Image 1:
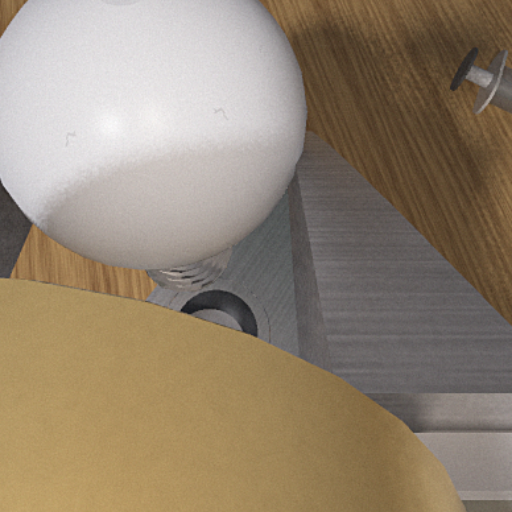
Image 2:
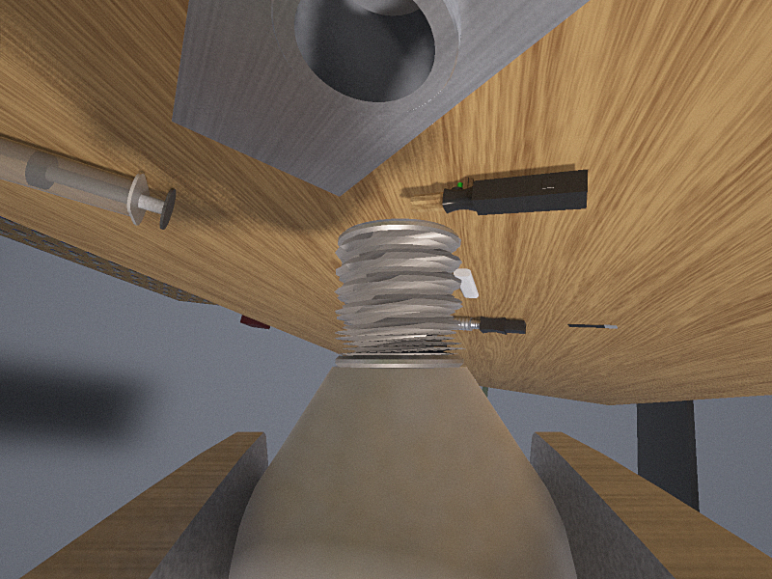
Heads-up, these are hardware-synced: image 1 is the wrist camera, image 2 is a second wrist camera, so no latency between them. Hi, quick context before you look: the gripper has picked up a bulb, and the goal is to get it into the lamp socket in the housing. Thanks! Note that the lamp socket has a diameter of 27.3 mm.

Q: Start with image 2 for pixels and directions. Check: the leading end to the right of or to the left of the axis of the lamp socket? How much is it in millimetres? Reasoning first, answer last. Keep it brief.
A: Leading end at [398, 239], lamp socket at [364, 49]
Gap along the axis ≈ 31.7 mm
Pushed straight in, it lands at [419, 113]
Its miss has a component of 64.9 px to the right
Scale that way ≈ 4.73 px/mm
Offset = 64.9 / 4.73 = 13.7 mm
So: Right, 13.7 mm
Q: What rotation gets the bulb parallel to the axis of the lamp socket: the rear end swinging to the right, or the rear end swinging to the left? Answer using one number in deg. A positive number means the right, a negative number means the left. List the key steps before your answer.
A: Leading end at [398, 239]
50 mm back along its center line: [399, 499]
If it were straight, that would be at [354, 503]
The difference has a component of 47.1 px to the right
At about 5.55 px/mm, that's 47.1 / 5.55 = 8.5 mm
Its rear end leans asin(8.5 / 50) = 10° that way, so its leading end points to the left
So: -10
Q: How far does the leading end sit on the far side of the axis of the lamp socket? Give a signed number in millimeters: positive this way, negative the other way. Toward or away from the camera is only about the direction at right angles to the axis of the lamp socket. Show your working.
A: Image 2: leading end at [398, 239], lamp socket at [364, 49]
Image 1: leading end at [187, 251], lamp socket at [216, 331]
Let g be the gap along the axis, d the offset away from image 2's camera, and s the offset to the right in image 2
s ≈ 13.7 mm
In image 2 it looks 30.4 mm out along the axis: 0.69 g + 0.72 d - 0.08 s = 30.4
In image 1 it looks 16.0 mm out along the axis: 0.22 g + 0.94 d - 0.27 s = 16.0
Solving: g = 31.5 mm, d = 13.6 mm
So: 13.6
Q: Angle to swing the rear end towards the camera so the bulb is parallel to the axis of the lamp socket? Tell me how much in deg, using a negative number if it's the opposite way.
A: 4
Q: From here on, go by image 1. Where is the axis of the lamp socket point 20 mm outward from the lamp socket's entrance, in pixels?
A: [223, 316]
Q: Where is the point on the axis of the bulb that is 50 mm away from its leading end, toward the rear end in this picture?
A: [161, 145]
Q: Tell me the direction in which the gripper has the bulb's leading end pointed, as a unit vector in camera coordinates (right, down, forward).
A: [0.00, 0.58, 0.81]
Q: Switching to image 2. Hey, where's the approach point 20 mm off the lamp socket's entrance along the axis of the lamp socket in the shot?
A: [345, 136]
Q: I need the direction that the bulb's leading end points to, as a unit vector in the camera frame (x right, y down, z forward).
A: [0.00, -0.98, 0.18]
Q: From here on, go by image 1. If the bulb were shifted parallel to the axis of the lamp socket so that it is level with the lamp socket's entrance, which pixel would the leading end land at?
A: [182, 284]
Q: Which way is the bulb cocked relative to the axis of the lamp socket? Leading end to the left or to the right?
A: Right
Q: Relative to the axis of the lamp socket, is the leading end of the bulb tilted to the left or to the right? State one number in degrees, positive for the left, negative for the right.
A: -9
